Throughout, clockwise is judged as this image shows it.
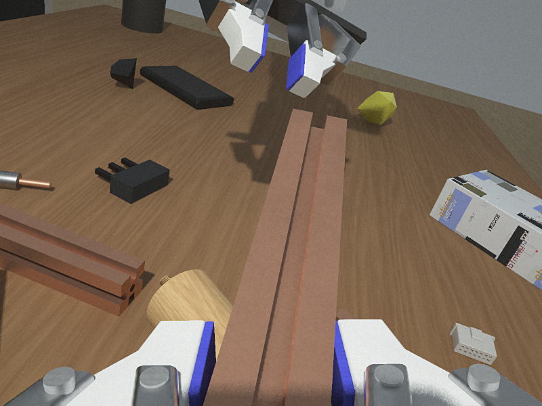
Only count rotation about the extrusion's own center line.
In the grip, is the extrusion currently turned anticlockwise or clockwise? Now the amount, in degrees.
Clockwise, 8 degrees

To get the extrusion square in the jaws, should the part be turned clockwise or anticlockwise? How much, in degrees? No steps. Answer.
Anticlockwise, 8 degrees
